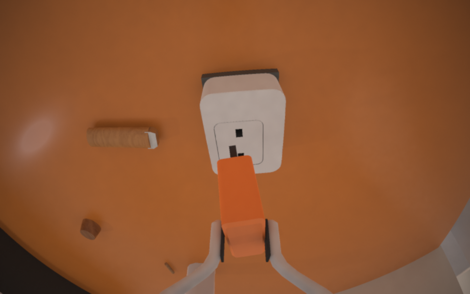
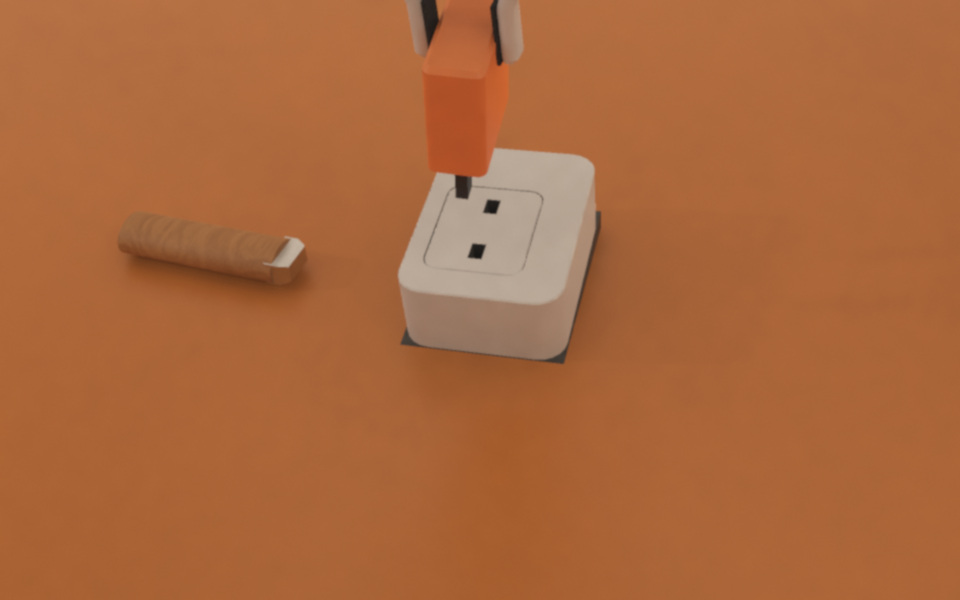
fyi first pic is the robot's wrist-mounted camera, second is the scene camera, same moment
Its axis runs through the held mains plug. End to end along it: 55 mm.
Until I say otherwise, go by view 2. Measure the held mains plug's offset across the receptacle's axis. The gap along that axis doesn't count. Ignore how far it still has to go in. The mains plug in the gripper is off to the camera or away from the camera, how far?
Away from the camera, 5.7 mm.
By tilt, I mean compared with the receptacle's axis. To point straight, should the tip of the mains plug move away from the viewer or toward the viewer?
toward
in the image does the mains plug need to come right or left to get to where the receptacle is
right
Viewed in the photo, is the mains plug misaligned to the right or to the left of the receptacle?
Left
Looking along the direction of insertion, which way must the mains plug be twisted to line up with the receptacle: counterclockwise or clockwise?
clockwise
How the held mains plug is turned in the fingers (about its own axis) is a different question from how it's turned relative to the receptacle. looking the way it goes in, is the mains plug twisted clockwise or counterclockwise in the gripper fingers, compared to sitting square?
counterclockwise
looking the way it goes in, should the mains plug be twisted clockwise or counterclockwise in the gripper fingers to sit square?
clockwise
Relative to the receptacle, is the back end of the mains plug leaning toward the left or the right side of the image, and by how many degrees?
Toward the right side, 4 degrees
